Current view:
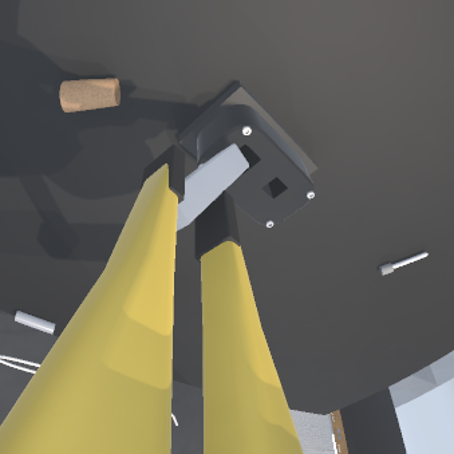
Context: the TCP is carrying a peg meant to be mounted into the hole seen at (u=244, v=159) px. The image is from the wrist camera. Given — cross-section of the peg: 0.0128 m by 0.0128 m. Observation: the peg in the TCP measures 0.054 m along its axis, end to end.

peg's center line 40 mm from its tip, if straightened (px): (242, 218)
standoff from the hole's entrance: 13.4 mm
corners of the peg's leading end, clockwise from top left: (214, 155), (234, 142), (250, 166), (230, 178)

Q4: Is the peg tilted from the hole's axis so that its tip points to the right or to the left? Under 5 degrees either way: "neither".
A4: right

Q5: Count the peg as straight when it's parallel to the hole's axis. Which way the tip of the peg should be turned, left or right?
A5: It should be turned to the left.
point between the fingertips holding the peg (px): (190, 184)
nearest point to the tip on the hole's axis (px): (247, 174)

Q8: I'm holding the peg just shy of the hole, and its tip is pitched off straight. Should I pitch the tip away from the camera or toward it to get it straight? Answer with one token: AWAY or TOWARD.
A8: TOWARD
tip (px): (232, 160)
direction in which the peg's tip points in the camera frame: [0.50, -0.41, 0.76]

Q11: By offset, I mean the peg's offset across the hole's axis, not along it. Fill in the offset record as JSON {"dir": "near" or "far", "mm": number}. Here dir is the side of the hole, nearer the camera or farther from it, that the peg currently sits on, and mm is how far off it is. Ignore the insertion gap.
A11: {"dir": "near", "mm": 9.2}
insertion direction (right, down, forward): [0.00, -0.59, 0.81]
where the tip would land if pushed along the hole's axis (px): (229, 146)
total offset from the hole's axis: 10.9 mm
